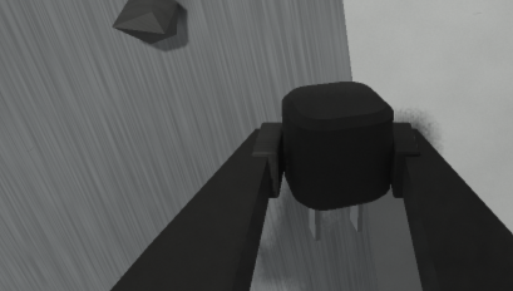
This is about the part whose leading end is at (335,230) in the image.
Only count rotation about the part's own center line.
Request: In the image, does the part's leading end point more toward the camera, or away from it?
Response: Away
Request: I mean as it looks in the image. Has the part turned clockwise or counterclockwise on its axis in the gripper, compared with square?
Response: Counterclockwise
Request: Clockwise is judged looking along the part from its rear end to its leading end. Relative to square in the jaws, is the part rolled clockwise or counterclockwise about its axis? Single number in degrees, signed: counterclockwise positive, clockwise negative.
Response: 18
